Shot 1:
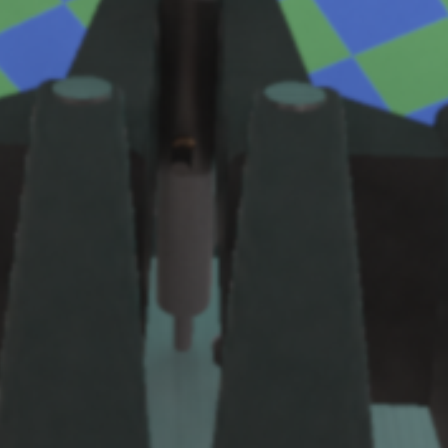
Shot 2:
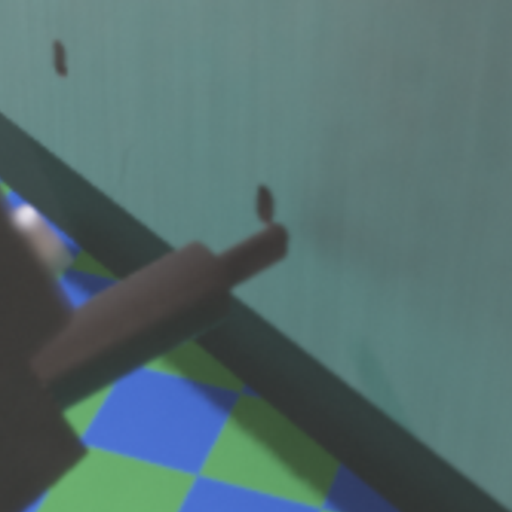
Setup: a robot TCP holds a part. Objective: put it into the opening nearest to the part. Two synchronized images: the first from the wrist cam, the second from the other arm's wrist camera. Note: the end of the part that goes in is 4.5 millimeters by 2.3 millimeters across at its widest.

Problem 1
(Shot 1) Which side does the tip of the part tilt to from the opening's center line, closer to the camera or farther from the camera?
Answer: closer
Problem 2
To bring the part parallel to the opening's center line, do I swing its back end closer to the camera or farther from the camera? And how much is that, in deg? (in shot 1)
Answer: 4.0 degrees closer
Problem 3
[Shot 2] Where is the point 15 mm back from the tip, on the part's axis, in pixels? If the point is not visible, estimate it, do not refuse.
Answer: x=157, y=310
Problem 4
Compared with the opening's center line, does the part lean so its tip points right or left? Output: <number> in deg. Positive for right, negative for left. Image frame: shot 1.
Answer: 0.6
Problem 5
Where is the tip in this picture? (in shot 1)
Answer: x=183, y=338
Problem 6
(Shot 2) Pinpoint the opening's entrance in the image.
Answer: x=265, y=205
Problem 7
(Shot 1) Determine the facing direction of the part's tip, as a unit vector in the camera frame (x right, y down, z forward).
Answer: [0.02, 0.83, 0.56]
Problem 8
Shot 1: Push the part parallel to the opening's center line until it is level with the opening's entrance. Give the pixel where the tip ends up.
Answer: x=182, y=348
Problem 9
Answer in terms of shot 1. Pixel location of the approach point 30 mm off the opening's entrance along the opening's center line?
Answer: x=232, y=188
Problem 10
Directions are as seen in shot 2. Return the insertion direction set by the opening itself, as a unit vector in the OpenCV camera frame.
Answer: [0.77, -0.35, 0.53]
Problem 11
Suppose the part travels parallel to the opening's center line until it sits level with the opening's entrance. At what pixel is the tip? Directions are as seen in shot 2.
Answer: x=297, y=231
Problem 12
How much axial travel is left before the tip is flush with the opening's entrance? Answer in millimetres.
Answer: 2 mm
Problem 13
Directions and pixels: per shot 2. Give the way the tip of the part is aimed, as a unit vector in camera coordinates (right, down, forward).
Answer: [0.77, -0.41, 0.50]
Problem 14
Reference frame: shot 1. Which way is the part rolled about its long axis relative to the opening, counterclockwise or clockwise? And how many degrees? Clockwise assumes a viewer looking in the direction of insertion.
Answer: 7.7 degrees clockwise
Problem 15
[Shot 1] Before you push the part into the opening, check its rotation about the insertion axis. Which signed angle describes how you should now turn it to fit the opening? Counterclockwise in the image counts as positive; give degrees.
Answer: +7.7°
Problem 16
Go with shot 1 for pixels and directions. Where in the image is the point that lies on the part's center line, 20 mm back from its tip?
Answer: x=185, y=222
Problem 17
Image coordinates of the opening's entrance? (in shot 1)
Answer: x=222, y=350
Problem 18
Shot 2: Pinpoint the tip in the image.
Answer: x=281, y=240
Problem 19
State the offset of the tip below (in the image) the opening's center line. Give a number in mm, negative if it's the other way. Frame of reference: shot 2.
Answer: 4
